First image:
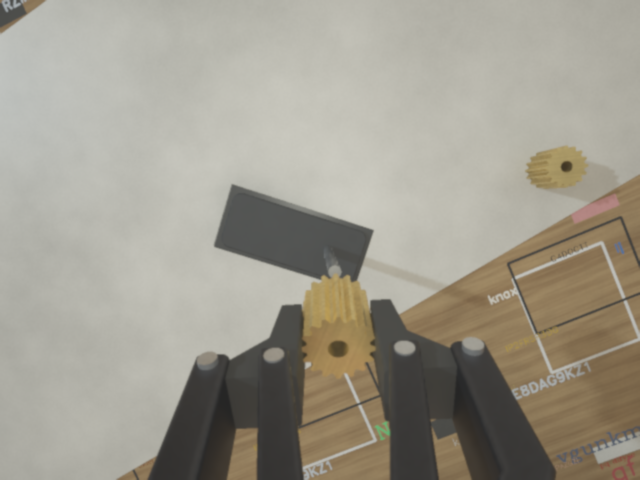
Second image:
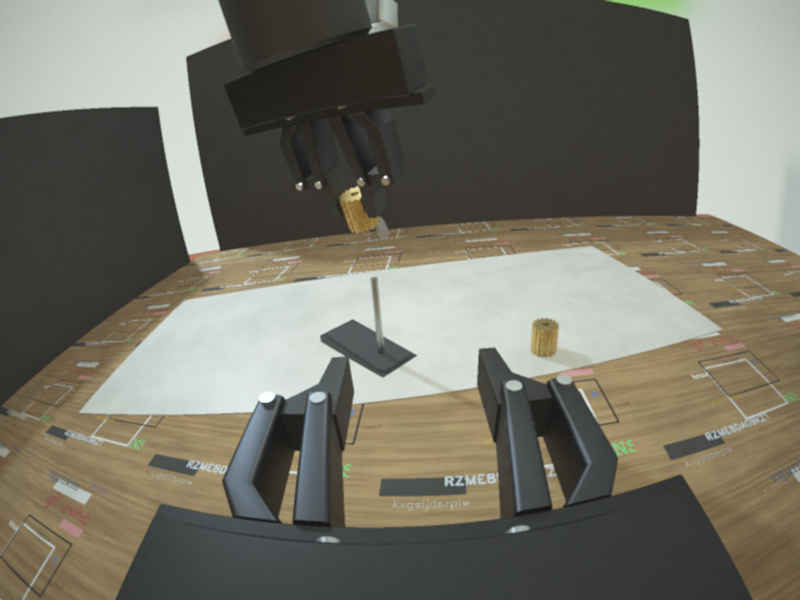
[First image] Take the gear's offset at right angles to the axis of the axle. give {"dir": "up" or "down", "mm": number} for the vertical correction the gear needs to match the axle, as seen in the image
{"dir": "up", "mm": 1.7}
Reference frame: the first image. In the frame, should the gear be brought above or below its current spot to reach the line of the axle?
Above
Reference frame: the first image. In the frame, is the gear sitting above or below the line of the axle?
Below
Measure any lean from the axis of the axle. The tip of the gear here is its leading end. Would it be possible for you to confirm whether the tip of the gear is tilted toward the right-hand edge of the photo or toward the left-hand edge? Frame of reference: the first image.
It is tilted toward the right-hand edge.
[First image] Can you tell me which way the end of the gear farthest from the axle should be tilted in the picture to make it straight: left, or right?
Right
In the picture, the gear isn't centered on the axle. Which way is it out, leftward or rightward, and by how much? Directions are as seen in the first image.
Leftward, 2.2 mm
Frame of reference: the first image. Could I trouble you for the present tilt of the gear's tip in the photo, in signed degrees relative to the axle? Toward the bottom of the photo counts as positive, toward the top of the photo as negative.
-17°
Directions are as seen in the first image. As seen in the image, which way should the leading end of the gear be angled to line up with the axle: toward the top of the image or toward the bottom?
bottom
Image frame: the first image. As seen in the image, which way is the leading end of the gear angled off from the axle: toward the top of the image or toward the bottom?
top
